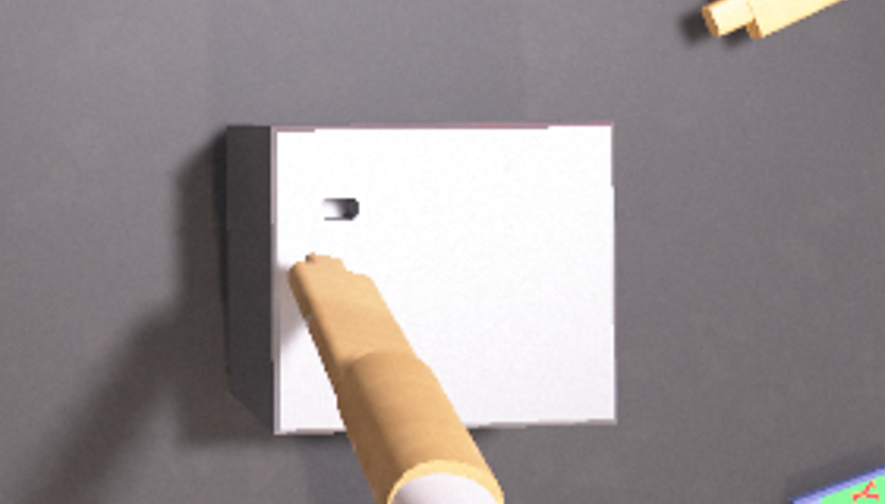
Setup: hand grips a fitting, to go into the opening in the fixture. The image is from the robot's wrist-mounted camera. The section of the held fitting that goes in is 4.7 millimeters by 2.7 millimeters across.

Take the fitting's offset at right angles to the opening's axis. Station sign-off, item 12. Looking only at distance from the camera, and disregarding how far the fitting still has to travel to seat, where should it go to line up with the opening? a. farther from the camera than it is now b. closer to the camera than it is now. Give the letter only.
a
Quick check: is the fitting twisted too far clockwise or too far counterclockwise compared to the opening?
clockwise
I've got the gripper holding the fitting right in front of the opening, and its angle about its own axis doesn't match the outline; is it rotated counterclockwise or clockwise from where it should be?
It's rotated 12° clockwise from where it should be.
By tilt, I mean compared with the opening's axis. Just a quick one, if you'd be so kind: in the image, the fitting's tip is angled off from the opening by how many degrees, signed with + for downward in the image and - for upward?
-15°
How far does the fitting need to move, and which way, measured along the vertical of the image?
7 mm toward the top
